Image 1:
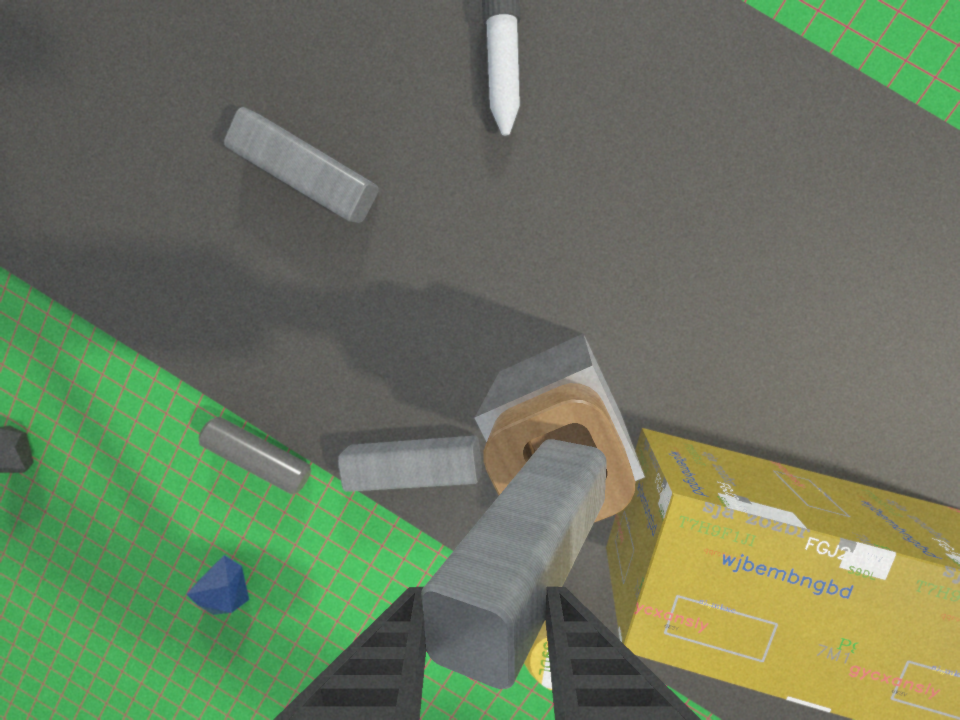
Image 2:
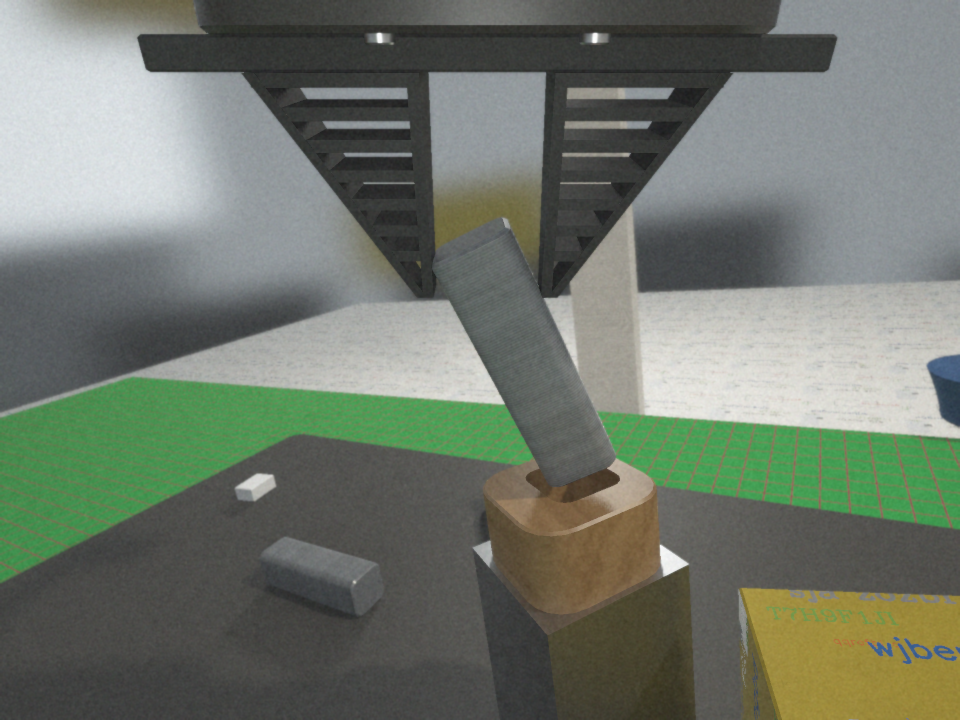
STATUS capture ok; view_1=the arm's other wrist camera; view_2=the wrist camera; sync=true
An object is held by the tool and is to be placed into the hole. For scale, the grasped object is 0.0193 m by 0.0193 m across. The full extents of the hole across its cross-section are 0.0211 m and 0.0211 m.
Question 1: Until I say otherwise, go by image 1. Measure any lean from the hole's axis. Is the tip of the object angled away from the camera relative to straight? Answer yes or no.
no

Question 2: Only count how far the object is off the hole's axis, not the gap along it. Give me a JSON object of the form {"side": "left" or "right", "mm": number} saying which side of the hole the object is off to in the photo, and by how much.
{"side": "right", "mm": 2}

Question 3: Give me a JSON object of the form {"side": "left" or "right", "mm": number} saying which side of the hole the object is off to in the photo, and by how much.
{"side": "right", "mm": 2}

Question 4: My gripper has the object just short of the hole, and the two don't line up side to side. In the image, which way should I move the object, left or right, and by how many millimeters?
Left, 2 mm

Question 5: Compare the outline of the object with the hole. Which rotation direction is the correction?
Counterclockwise

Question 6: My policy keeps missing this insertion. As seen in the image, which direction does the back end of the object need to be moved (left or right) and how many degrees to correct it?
Right, 19 degrees
